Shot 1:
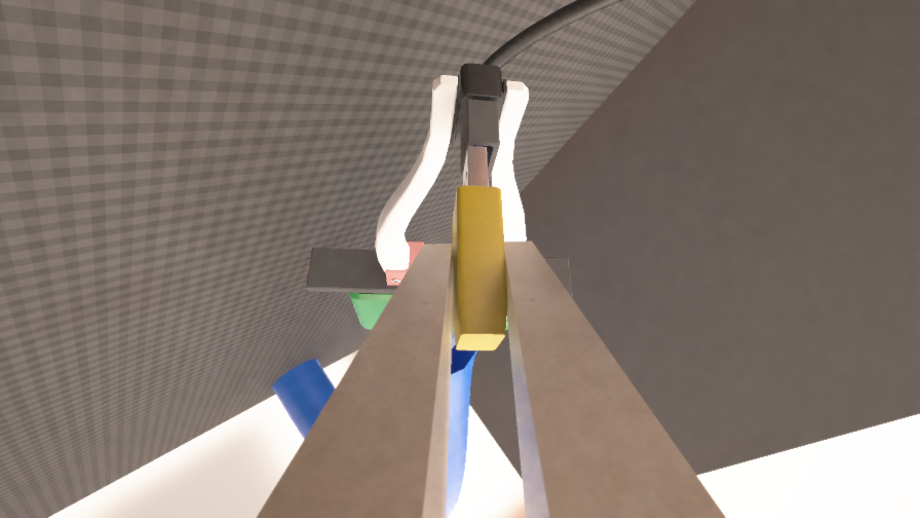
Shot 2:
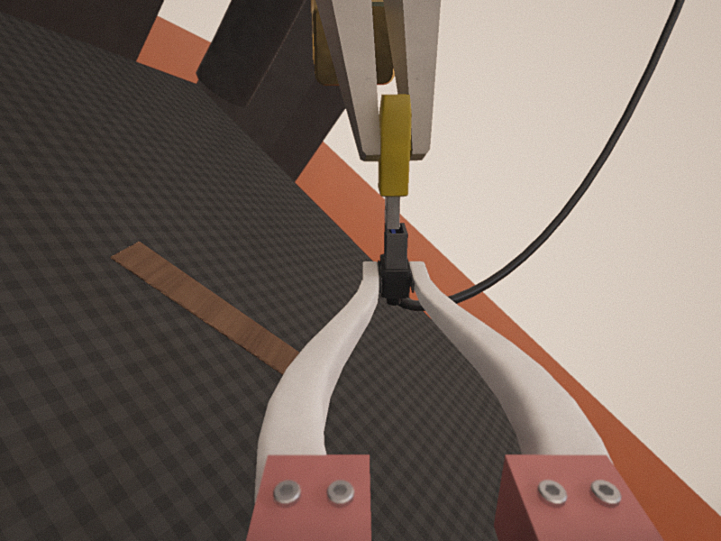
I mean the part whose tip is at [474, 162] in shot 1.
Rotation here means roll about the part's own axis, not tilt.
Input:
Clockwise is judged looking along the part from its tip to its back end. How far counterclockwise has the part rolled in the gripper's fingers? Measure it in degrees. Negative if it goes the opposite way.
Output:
8
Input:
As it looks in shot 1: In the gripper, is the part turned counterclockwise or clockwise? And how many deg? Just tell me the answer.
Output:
clockwise, 8°
